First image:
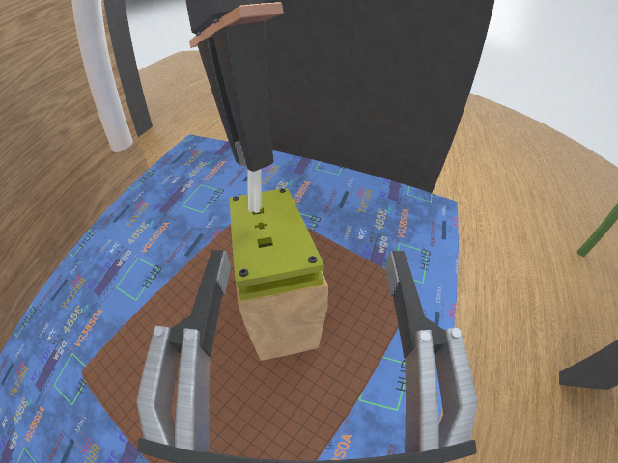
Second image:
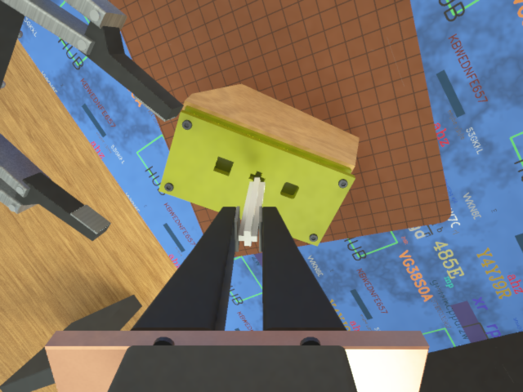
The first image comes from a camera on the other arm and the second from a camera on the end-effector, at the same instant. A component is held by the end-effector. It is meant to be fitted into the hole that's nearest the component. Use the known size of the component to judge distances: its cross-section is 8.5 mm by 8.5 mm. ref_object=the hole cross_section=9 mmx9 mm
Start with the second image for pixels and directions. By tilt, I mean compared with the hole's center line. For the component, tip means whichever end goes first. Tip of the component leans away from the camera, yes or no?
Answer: No
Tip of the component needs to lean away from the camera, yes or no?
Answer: Yes
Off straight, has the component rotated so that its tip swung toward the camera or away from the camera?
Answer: Toward the camera
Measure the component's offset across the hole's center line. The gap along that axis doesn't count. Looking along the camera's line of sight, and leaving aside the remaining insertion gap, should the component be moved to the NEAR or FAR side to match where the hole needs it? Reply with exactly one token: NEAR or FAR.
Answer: FAR
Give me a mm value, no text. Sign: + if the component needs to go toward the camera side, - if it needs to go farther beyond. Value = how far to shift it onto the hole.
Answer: -3
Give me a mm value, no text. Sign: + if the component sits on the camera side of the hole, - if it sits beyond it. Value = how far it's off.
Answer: 3
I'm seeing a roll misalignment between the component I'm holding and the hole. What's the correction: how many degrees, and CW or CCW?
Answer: 21.0° CW
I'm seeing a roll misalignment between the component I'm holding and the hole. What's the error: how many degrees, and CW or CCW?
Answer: 21.0° CCW
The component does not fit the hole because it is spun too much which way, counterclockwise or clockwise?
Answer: counterclockwise
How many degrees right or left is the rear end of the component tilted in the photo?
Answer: 1.8° left.
